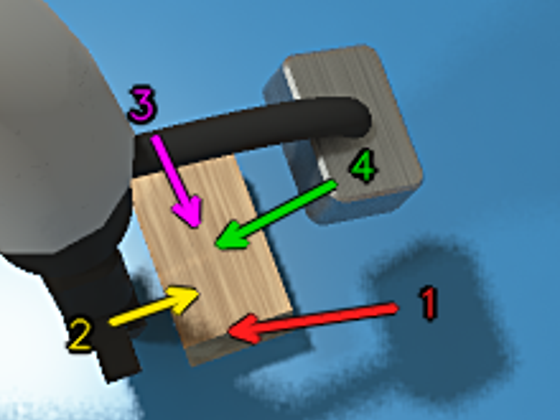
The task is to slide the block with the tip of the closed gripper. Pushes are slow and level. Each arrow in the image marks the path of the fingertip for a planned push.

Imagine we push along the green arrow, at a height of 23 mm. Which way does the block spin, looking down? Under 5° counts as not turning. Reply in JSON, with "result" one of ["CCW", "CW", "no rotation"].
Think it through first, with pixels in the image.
The push goes from (332, 184) to (221, 243).
In the image, it goes mostly left.
The center of mass is at (209, 255). Projected to the push's height, it's at (208, 249).
The push's line passes through the center of mass.
Pushing left, through the center of mass, slides it with almost no turn.
Answer: {"result": "no rotation"}
